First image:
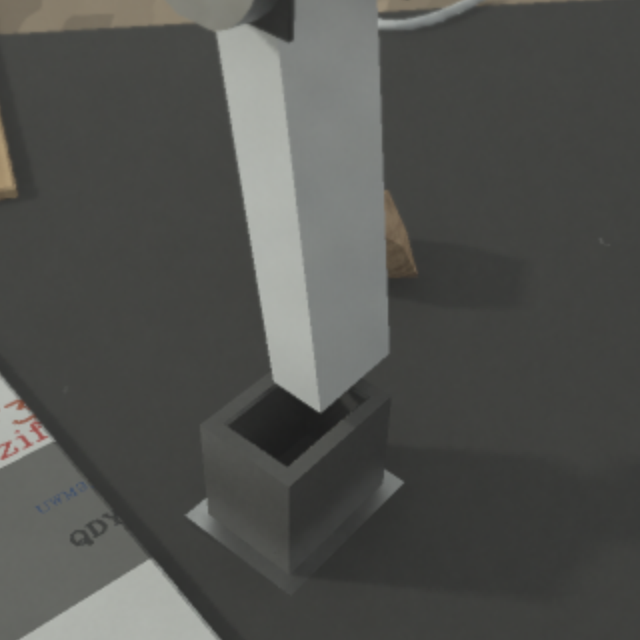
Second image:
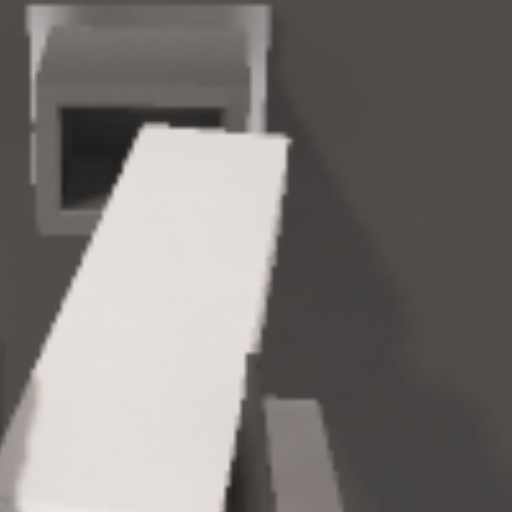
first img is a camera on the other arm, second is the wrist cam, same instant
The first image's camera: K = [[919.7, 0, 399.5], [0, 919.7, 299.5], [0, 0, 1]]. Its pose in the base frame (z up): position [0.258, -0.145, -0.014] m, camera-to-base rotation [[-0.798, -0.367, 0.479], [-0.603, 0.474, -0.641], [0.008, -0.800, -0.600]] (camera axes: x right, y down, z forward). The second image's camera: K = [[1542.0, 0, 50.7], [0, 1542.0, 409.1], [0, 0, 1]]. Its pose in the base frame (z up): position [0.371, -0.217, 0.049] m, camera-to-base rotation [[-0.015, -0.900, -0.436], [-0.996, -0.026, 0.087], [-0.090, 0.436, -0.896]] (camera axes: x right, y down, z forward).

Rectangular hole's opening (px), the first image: (298, 410)
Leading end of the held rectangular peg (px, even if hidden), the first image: (332, 371)
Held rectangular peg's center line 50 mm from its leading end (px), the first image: (301, 48)
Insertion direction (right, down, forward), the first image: [-0.07, 0.77, 0.64]
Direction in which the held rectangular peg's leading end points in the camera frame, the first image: [0.02, 0.73, 0.68]
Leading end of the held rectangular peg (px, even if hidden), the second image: (212, 171)
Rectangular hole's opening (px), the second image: (140, 162)
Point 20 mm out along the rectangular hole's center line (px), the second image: (132, 244)
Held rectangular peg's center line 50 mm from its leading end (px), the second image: (142, 408)
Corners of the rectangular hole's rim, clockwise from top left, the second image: (59, 109), (223, 111), (219, 214), (61, 211)
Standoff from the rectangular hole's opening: 2 mm
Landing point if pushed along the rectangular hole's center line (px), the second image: (212, 163)
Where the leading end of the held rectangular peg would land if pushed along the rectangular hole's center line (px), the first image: (332, 382)

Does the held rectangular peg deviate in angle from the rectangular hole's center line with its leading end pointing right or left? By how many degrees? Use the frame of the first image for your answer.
Right, 5°

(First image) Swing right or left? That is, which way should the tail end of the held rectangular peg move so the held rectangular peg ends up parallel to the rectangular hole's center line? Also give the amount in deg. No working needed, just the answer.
Right, 5°

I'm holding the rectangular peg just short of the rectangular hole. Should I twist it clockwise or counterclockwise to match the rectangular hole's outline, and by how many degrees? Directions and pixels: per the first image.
Counterclockwise, 3 degrees.

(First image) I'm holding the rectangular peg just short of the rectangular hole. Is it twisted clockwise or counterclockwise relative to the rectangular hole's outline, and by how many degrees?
Clockwise, 3 degrees.

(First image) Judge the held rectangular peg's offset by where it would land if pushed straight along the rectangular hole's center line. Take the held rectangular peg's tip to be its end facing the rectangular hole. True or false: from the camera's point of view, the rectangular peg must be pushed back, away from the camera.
False

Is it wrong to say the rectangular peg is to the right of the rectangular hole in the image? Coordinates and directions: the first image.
No

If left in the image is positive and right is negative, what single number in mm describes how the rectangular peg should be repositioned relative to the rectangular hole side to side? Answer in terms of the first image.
+5 mm

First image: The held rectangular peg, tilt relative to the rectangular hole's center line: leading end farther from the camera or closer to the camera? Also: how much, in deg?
Farther, 3°
